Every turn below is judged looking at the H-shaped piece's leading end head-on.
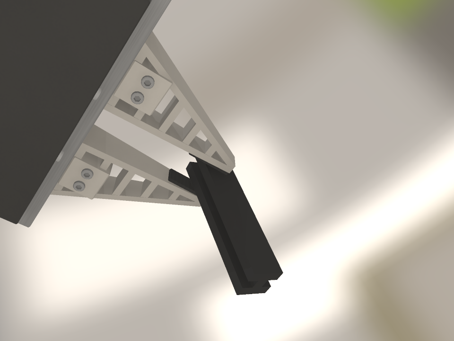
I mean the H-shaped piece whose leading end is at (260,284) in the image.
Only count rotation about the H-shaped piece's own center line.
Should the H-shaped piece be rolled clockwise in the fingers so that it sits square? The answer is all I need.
yes
